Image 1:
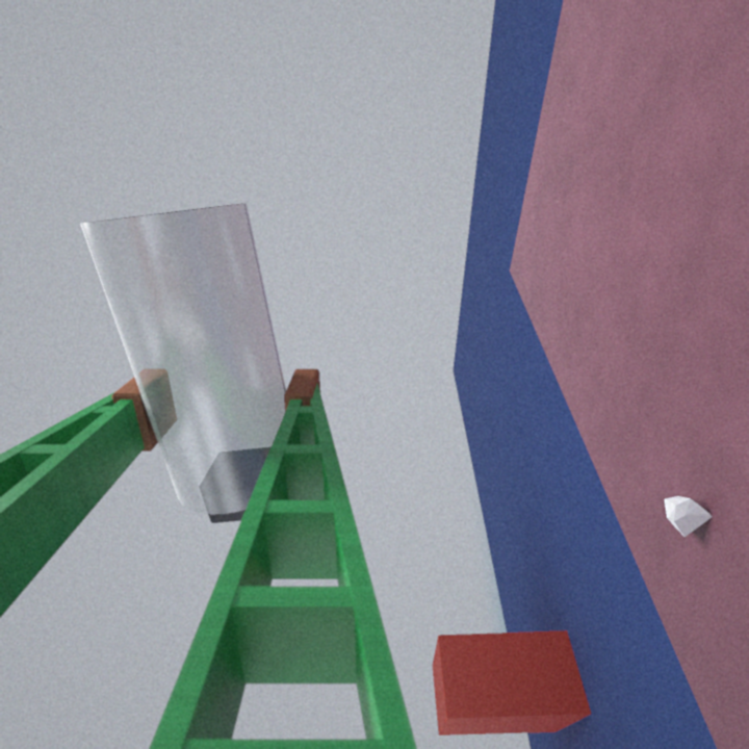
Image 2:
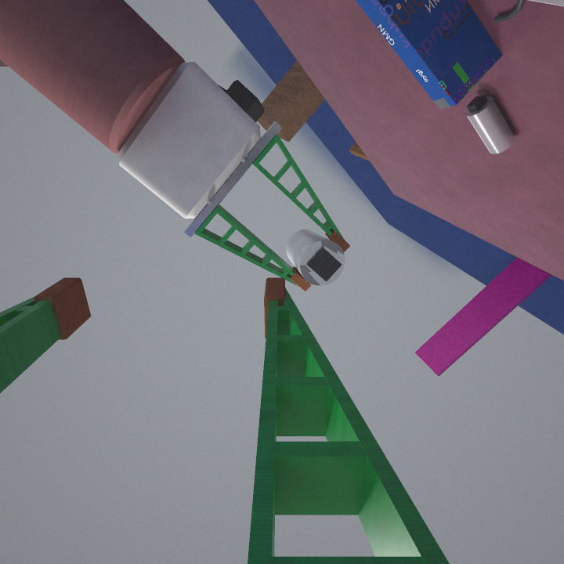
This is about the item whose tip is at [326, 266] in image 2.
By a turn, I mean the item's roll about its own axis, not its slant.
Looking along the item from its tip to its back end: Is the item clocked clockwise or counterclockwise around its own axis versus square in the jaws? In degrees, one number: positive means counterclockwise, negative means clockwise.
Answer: 0

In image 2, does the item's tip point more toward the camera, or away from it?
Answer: toward
